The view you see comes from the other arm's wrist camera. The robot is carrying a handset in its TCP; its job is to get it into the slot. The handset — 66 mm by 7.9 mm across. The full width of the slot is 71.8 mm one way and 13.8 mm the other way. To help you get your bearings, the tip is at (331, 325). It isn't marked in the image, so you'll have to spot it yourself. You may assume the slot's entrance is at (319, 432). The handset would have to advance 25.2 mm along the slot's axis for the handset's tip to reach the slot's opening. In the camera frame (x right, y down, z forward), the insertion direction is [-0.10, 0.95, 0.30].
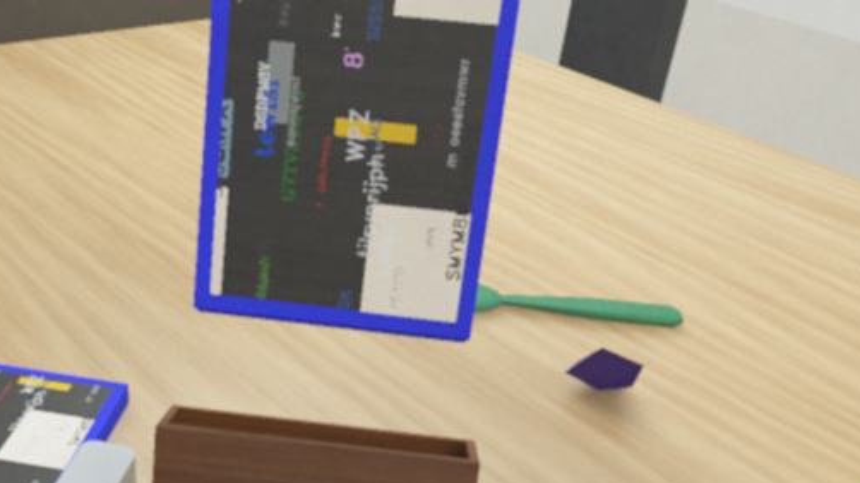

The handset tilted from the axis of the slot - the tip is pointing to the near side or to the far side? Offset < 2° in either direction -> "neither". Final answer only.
neither

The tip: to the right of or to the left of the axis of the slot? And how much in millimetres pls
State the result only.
Right, 0.1 mm

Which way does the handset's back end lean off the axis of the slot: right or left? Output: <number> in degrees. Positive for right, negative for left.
0

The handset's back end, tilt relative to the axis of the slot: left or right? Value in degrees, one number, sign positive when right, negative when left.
0

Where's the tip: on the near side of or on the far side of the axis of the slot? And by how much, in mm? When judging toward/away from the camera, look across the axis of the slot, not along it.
Far side, 6.2 mm

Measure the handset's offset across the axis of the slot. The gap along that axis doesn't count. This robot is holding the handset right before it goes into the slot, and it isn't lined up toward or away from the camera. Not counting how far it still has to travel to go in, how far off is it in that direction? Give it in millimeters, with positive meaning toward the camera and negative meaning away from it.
-6.2 mm
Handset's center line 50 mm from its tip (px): (353, 107)
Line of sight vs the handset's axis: 78°
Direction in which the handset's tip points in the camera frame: [-0.09, 0.95, 0.31]
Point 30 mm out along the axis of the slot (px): (332, 310)
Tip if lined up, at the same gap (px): (330, 330)
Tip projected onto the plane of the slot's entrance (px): (320, 424)
